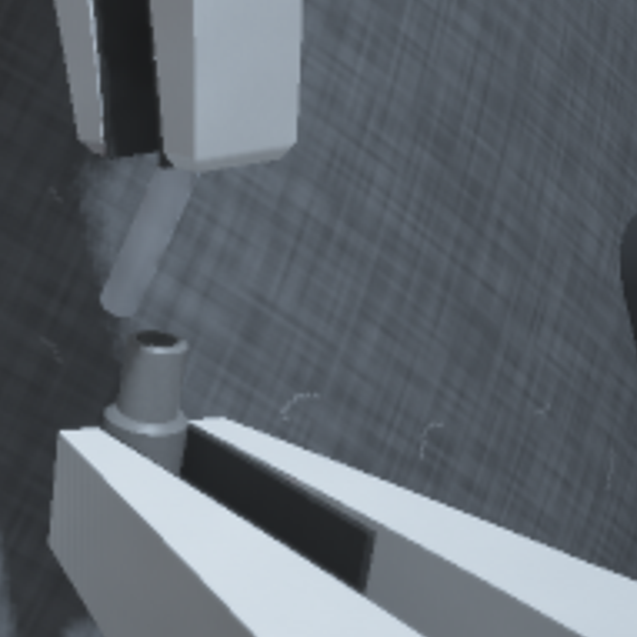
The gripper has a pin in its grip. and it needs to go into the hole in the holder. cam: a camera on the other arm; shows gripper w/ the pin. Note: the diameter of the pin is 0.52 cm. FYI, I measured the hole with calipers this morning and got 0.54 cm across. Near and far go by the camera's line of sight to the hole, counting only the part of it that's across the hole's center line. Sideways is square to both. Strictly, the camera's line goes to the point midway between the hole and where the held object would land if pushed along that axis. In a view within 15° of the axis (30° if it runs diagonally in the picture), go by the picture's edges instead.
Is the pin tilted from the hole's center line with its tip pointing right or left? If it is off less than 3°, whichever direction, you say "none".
left

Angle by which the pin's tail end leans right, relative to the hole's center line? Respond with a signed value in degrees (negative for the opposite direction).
+16

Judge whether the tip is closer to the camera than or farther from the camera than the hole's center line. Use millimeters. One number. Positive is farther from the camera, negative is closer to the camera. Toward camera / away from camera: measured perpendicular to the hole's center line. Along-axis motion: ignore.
+8.8

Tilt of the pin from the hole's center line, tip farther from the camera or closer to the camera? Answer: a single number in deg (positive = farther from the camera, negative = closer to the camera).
+22

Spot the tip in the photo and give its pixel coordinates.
(118, 303)

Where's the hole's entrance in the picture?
(157, 339)

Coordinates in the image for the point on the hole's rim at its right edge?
(178, 342)

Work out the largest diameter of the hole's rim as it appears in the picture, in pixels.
42

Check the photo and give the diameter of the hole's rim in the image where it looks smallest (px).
14

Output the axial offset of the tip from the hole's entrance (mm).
1.3

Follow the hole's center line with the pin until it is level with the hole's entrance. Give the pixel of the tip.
(117, 313)
